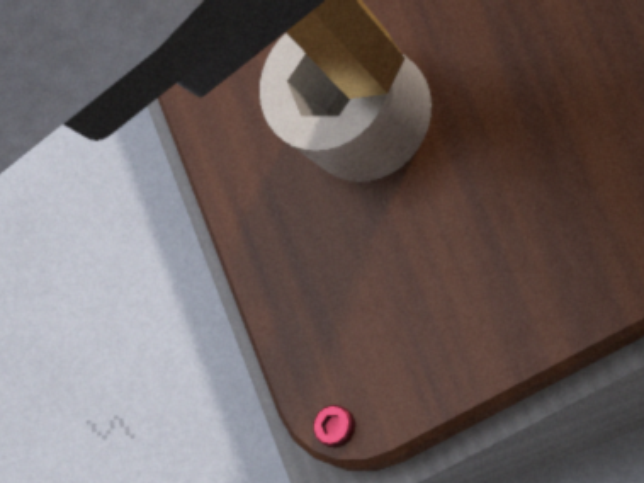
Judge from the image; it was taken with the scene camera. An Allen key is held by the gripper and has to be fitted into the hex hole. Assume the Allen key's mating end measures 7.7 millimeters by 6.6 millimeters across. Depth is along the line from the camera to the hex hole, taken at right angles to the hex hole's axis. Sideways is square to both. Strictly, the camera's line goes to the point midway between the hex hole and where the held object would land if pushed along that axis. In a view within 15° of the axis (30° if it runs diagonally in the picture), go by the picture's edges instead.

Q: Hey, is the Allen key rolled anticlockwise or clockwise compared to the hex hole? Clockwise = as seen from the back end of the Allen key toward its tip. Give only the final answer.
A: Anticlockwise
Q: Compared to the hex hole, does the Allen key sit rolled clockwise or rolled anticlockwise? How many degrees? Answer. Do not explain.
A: 10° anticlockwise
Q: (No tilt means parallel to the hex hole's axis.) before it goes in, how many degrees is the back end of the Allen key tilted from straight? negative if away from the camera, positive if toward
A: +7°
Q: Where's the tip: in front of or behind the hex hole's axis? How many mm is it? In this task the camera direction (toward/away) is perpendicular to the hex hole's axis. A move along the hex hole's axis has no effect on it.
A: 4 mm in front
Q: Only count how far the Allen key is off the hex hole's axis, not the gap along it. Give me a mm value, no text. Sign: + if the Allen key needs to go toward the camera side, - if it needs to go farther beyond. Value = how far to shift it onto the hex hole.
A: -4
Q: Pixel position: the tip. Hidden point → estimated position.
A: (368, 64)
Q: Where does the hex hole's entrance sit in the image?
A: (324, 81)
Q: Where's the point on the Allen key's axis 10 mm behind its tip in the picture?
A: (336, 29)
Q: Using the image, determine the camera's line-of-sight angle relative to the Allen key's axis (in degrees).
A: 25
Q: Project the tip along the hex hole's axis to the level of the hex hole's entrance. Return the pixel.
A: (375, 70)
